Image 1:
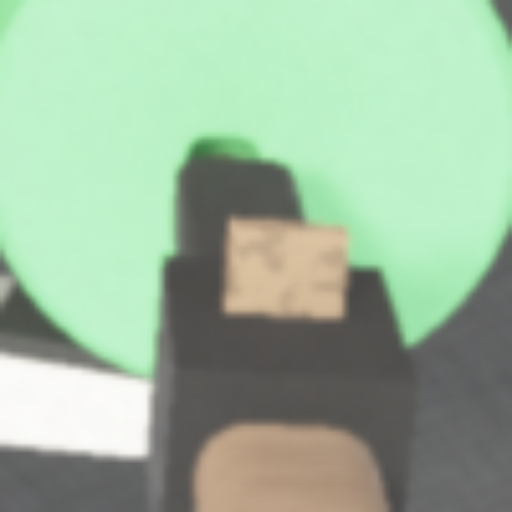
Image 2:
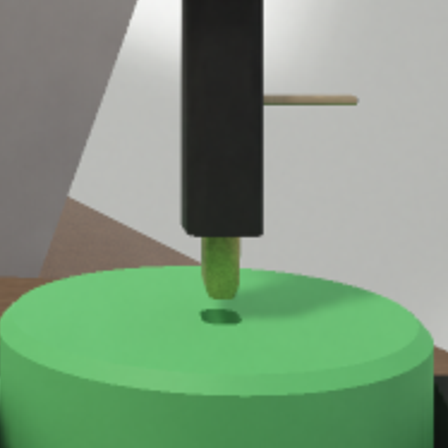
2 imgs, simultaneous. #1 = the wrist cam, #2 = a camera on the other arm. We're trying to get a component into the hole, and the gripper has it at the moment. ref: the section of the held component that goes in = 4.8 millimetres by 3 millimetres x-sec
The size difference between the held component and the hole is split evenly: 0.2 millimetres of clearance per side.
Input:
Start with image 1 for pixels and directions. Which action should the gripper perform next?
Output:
It's lined up and straight, so push it straight in.
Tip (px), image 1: (226, 170)
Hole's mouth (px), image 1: (223, 159)
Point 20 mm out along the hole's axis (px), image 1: (247, 289)
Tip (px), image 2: (220, 294)
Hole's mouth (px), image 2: (220, 316)
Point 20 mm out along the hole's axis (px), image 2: (220, 78)
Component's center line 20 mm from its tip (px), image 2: (221, 56)
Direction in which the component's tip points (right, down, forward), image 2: [0.00, 1.00, -0.01]
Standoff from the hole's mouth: 2 mm
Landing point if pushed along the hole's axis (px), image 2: (220, 316)
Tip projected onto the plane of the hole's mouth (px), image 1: (224, 159)
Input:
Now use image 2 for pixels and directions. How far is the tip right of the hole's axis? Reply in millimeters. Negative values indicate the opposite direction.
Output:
0
